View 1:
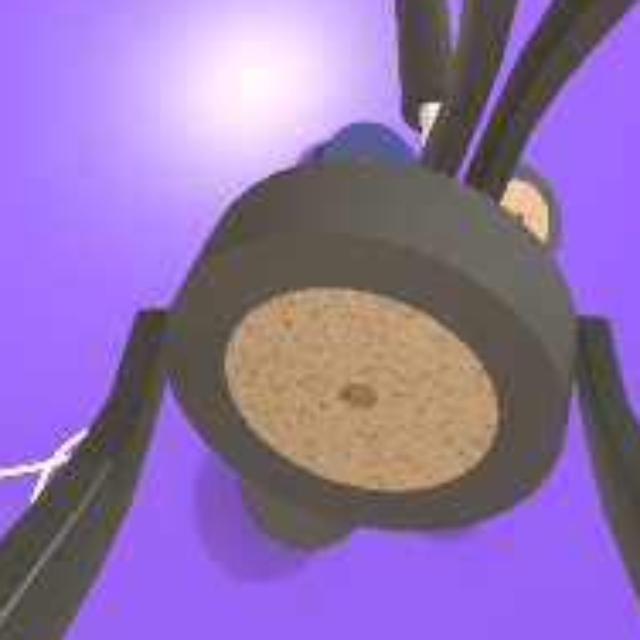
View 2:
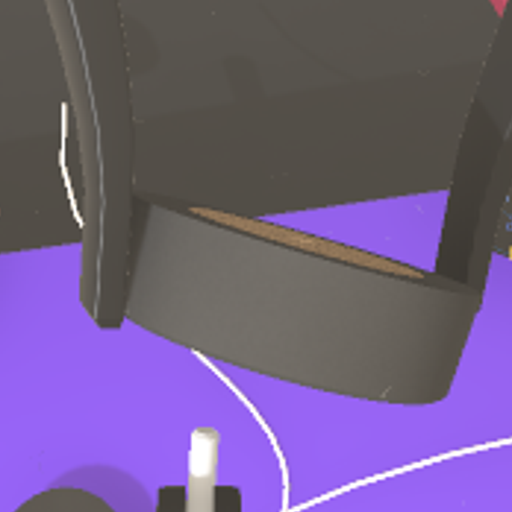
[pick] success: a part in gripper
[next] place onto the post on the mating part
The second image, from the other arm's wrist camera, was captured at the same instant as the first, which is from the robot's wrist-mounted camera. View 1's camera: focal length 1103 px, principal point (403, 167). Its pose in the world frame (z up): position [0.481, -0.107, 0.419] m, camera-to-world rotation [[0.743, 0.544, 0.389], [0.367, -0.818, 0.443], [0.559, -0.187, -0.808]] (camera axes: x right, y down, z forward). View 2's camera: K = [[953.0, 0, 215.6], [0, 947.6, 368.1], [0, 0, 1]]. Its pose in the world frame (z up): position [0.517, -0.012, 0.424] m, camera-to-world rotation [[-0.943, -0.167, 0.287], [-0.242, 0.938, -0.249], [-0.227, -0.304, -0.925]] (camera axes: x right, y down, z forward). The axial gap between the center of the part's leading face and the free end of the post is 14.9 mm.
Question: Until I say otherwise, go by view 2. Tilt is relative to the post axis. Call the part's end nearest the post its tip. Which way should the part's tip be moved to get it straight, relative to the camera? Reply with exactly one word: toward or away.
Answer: away

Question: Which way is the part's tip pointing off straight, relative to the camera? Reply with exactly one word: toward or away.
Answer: toward

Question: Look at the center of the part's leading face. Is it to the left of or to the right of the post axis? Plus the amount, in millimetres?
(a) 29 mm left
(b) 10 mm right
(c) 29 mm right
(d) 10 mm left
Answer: b

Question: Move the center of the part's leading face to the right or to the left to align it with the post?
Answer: left

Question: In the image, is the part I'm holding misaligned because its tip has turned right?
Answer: No

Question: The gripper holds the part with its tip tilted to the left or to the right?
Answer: The tip is tilted to the left.

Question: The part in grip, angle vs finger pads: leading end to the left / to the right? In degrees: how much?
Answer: left, 12°

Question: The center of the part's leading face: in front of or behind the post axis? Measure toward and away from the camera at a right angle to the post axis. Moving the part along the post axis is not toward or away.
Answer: behind

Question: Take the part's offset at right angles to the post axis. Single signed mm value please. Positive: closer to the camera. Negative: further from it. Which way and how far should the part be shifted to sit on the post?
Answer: 2
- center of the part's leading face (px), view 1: (386, 312)
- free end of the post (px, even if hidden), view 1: (446, 260)
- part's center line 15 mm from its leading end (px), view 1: (361, 389)
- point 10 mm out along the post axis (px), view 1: (450, 303)
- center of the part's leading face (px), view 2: (275, 342)
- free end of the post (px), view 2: (205, 430)
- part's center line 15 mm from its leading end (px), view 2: (303, 249)
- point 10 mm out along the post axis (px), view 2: (209, 371)
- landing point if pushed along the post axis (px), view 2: (267, 430)
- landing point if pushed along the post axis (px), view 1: (385, 247)
